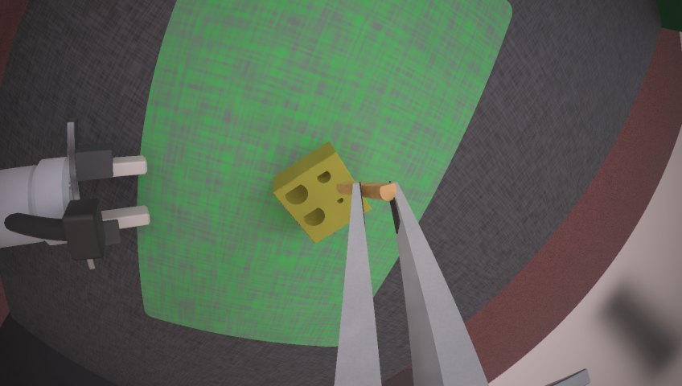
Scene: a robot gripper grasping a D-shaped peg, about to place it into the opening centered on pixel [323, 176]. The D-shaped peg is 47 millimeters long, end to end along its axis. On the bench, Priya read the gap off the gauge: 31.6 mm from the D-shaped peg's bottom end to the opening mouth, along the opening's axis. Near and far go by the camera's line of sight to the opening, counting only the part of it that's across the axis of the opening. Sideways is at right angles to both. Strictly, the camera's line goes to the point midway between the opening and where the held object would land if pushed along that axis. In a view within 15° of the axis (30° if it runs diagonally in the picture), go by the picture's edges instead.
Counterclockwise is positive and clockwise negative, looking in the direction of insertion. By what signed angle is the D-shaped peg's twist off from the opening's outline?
-27°

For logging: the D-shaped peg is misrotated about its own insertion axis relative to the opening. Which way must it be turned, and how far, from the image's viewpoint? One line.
counterclockwise 27 degrees

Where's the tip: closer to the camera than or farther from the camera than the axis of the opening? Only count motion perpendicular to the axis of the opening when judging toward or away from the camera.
Closer

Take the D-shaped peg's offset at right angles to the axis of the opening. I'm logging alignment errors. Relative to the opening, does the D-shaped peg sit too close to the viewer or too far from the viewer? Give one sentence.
It sits too close to the viewer.

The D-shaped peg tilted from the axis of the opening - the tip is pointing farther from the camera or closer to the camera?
Farther

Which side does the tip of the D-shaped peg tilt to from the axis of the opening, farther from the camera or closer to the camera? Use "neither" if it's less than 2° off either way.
Farther

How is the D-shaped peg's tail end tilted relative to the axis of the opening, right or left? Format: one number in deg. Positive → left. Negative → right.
-21

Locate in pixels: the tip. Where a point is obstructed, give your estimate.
(343, 186)

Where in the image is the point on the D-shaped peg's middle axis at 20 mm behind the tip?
(359, 188)

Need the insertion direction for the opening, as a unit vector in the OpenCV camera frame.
[-0.21, -0.44, 0.87]

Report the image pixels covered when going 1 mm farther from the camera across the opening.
1.3

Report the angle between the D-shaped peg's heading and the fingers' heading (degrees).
44

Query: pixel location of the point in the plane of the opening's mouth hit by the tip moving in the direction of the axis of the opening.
(333, 168)
